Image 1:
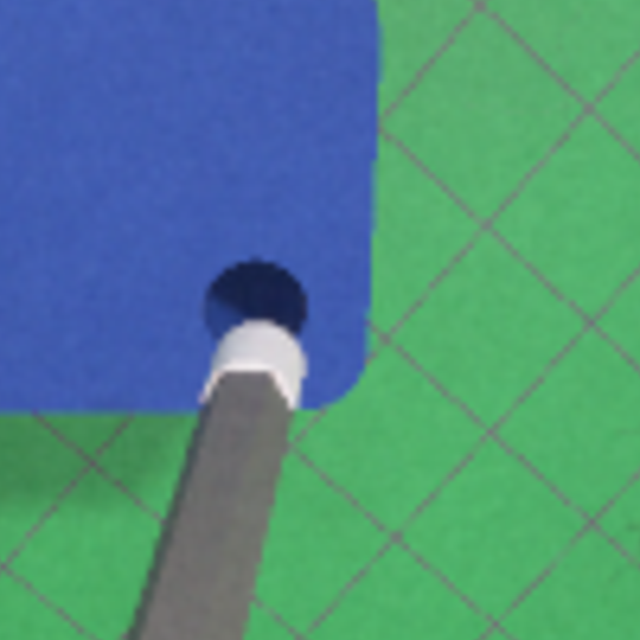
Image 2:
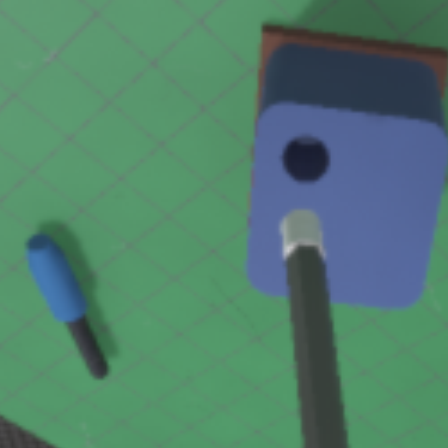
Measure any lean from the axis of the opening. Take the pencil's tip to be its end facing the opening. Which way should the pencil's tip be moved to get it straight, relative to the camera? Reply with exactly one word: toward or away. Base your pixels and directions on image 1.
toward
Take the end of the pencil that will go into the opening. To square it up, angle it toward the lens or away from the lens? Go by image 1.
Toward the lens
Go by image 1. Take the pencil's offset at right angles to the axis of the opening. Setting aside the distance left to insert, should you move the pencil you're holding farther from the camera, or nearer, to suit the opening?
Farther
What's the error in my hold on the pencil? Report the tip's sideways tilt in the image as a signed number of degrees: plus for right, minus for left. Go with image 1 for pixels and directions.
6°
